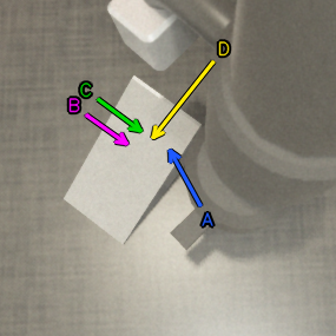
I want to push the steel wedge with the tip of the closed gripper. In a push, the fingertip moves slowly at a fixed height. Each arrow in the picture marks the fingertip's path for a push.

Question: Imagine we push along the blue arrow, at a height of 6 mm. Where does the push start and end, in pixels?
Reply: From (200, 205) to (170, 151)

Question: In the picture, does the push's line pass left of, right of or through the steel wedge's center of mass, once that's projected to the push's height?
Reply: Right of it

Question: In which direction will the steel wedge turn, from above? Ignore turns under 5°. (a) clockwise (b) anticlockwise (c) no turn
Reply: b
